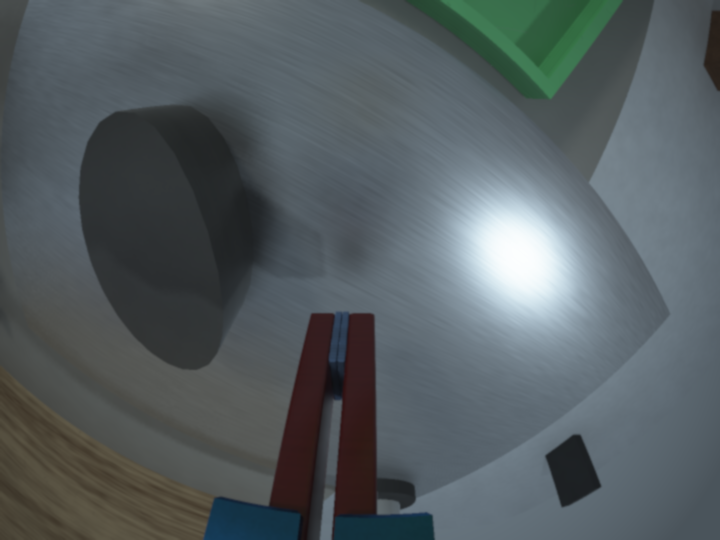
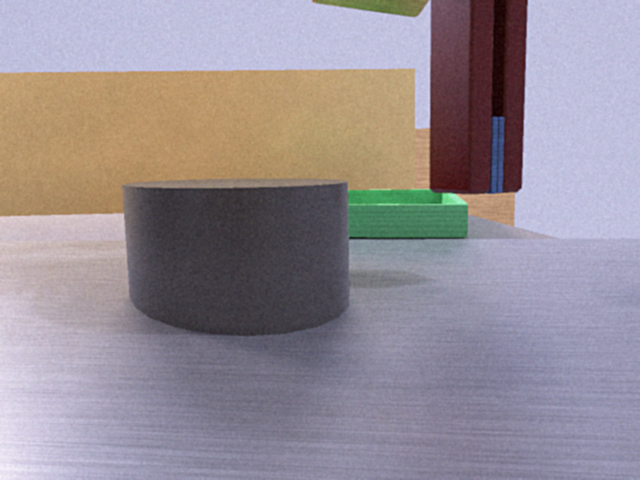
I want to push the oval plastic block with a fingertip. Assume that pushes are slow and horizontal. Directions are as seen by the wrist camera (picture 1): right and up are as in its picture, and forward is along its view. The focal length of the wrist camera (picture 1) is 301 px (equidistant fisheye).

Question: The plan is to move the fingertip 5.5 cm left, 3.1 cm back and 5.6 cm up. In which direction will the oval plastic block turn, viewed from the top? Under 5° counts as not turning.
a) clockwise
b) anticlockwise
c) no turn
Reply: b

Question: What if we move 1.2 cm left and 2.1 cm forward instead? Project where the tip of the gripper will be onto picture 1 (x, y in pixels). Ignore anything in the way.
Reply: (319, 322)

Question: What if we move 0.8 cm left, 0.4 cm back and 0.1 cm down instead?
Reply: (323, 337)

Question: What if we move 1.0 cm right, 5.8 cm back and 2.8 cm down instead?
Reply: (374, 489)

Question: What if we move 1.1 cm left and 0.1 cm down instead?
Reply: (316, 335)
